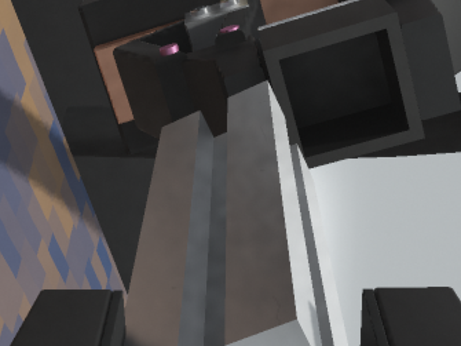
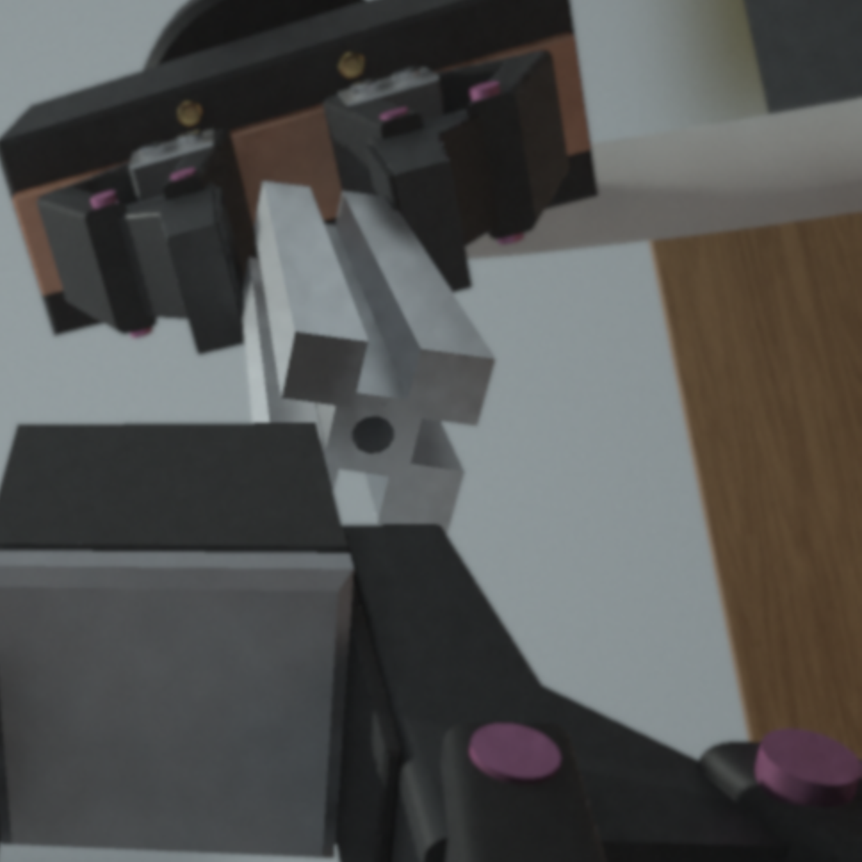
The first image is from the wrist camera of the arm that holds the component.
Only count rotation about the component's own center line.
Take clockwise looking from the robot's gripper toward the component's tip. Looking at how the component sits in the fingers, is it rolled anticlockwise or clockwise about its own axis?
anticlockwise

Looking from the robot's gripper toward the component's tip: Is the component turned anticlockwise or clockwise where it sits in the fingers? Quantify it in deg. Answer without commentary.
anticlockwise, 23°

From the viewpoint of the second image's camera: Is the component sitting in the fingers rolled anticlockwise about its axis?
no

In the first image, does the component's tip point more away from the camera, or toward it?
away

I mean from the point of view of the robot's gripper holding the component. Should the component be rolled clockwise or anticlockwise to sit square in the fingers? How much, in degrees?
clockwise, 23°
